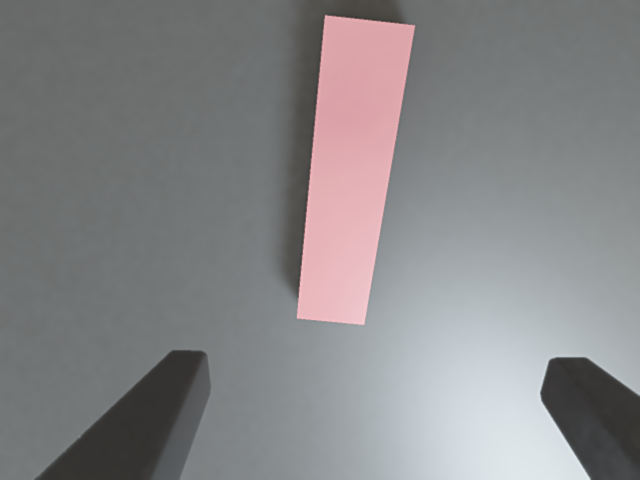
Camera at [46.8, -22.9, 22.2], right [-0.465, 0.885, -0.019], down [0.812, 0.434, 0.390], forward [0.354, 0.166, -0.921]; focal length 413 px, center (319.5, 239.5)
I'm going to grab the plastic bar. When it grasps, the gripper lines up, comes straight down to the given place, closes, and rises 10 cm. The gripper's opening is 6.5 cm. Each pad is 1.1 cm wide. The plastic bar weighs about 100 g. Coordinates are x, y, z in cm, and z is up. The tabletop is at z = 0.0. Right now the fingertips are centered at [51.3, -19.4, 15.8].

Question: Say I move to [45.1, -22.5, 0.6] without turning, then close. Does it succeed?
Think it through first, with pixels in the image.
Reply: Open fingertips: [283, 32] and [422, 32]
Their height above the table: 0.6 cm
Way in: clear.
The fingers overlap it by 1.2 cm from their tips.
Width at the pads: 3.9 cm
Once gripped, the pads press on it head-on.
Weight: about 100 g
Center of mass: [346, 188], 7.6 cm horizontally from the middle of where it's gripped
The pads can hold that.
Answer: Yes

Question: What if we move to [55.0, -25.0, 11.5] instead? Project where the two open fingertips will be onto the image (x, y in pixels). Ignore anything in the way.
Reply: [30, 288] and [245, 291]

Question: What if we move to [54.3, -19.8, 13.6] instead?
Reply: [178, 387] and [419, 392]

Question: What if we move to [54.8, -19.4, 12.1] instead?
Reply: [200, 367] and [411, 371]
